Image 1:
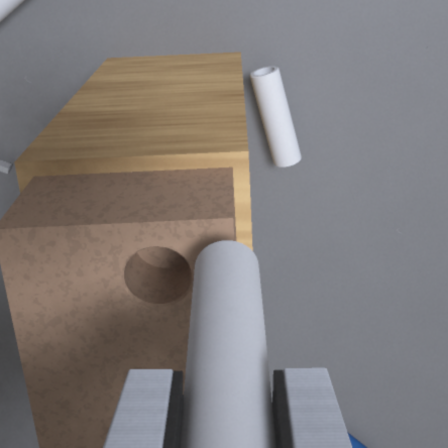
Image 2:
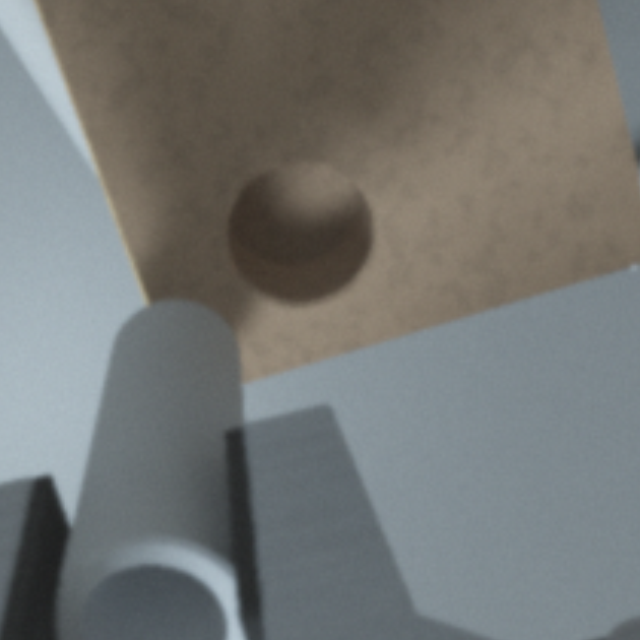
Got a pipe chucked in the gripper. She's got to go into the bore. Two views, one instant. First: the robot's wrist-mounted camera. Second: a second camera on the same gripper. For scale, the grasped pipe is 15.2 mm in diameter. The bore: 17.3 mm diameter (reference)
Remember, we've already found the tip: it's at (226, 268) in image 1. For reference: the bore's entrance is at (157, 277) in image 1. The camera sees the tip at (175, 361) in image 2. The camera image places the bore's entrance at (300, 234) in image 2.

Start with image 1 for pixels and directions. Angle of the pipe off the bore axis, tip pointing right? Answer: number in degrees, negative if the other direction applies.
-1

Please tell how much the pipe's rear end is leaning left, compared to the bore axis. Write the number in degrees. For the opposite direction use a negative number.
-1

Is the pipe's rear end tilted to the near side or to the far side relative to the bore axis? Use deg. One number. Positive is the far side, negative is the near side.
0

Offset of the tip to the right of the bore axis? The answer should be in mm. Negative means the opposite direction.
16.6

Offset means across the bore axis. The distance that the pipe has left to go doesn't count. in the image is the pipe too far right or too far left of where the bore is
too far right

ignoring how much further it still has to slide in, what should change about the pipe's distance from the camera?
make it farther

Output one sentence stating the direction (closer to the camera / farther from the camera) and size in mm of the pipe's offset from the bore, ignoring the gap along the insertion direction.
The pipe is 10.5 mm closer to the camera.
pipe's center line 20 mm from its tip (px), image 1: (227, 331)
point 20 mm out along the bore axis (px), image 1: (145, 337)
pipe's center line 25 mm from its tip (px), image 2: (167, 463)
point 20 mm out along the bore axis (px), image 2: (316, 289)
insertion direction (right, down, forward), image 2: [0.04, -0.29, 0.96]
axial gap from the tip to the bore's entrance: 7.9 mm
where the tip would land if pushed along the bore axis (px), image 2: (177, 336)
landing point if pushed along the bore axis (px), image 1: (227, 248)

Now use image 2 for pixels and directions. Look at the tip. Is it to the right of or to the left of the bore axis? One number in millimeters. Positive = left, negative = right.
15.9

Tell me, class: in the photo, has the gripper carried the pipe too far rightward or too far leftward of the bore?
It has carried it too far leftward.
